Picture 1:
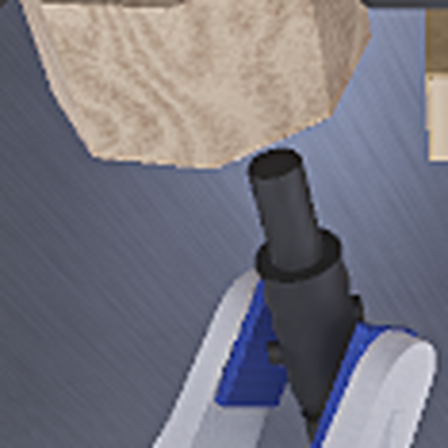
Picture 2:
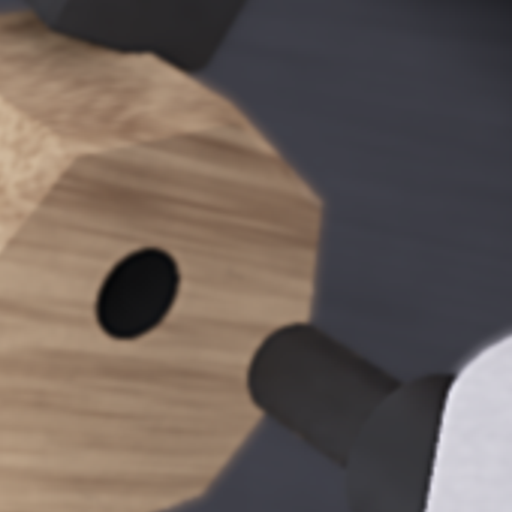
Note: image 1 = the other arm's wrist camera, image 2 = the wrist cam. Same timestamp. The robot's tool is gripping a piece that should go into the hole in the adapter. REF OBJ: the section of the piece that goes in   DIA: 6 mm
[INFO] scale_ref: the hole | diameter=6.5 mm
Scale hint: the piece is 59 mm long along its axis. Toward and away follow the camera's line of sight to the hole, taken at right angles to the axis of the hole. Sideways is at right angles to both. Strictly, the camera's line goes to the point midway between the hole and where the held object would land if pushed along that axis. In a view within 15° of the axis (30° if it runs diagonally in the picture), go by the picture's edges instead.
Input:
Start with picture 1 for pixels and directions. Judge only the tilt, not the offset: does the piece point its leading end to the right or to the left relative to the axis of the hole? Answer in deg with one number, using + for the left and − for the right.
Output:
2

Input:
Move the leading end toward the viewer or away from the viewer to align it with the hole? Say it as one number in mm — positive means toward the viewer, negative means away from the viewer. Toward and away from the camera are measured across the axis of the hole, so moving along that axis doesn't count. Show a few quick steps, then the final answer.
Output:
Picture 1: leading end at (273, 163), hole at (242, 80)
Picture 2: leading end at (286, 367), hole at (138, 294)
Let g be the gap along the axis, d the offset away from picture 1's camera, and s the offset to the right in picture 1
s ≈ 1.3 mm
In picture 1 it looks 9.2 mm out along the axis: 0.82 g - 0.58 d = 9.2
In picture 2 it looks 9.4 mm out along the axis: 0.73 g + 0.67 d - 0.16 s = 9.4
Solving: g = 12.1 mm, d = 1.2 mm
So: 1.2

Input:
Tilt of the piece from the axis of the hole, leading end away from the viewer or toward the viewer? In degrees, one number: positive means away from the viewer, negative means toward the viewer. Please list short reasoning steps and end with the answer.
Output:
Leading end at (273, 163)
30 mm back along its center line: (328, 370)
If it were straight, that would be at (315, 352)
The difference has a component of 21.5 px toward the viewer
At about 6.18 px/mm, that's 21.5 / 6.18 = 3.5 mm
Its rear end leans asin(3.5 / 30) = 7° that way, so its leading end points away from the viewer
So: 7
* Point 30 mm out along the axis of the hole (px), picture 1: (291, 291)
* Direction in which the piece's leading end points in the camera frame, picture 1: [-0.25, -0.77, -0.59]
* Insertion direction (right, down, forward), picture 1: [-0.21, -0.70, -0.68]
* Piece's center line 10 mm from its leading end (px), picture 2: (391, 437)
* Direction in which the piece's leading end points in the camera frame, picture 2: [-0.68, -0.43, 0.59]
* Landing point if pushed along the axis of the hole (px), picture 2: (160, 280)
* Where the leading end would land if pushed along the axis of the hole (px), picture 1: (253, 70)

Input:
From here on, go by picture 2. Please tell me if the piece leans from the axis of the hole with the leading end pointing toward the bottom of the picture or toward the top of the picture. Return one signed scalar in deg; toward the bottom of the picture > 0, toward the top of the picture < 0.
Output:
0
